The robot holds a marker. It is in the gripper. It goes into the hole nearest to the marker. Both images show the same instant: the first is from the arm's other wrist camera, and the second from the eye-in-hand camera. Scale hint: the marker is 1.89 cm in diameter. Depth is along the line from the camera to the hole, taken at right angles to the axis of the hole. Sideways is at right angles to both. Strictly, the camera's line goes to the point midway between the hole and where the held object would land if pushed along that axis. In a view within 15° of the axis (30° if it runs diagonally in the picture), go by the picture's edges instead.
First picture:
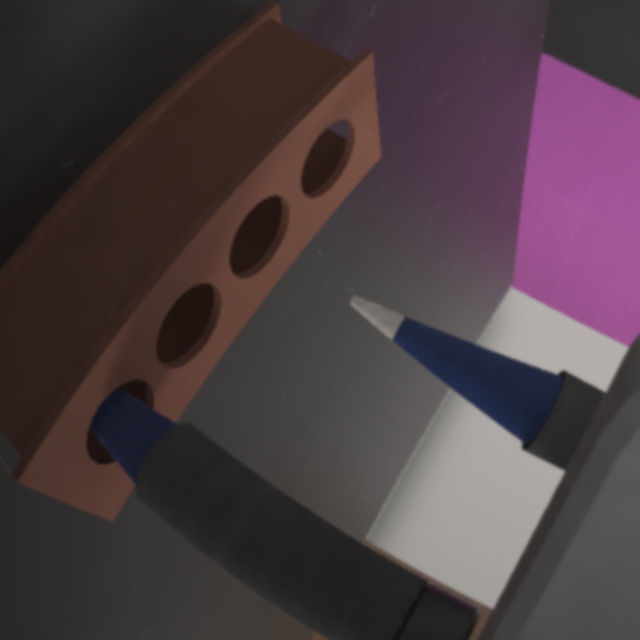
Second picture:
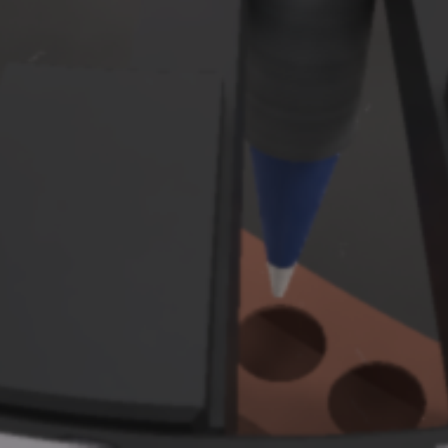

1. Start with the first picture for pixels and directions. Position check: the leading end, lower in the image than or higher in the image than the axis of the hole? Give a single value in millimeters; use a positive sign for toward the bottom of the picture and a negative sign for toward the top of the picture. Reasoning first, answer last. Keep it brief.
Leading end at (352, 299), hole at (260, 237)
Gap along the axis ≈ 26.2 mm
Pushed straight in, it lands at (257, 237)
Its miss has a component of 1.7 px toward the bottom of the picture
Scale that way ≈ 4.64 px/mm
Offset = 1.7 / 4.64 = 0.4 mm
Answer: 0.4
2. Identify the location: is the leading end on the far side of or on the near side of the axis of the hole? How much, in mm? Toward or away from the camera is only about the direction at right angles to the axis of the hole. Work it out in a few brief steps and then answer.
The first picture: leading end at (352, 299), hole at (260, 237)
The second picture: leading end at (278, 294), hole at (279, 342)
Let g be the gap along the axis, d the offset away from the first picture's camera, and s the offset downward in the first picture
s ≈ 0.4 mm
In the first picture it looks 22.3 mm out along the axis: 0.87 g + 0.5 d = 22.3
In the second picture it looks 9.9 mm out along the axis: 0.41 g + 0.85 d - 0.33 s = 9.9
Solving: g = 26.1 mm, d = -0.8 mm
Answer: 0.8 mm to the near side
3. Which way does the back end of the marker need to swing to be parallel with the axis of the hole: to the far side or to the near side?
near side
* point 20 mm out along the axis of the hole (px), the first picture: (330, 283)
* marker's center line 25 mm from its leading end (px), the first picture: (458, 363)
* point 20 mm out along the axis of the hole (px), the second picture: (278, 303)
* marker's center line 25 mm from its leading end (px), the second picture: (288, 207)
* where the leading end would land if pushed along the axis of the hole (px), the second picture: (279, 346)
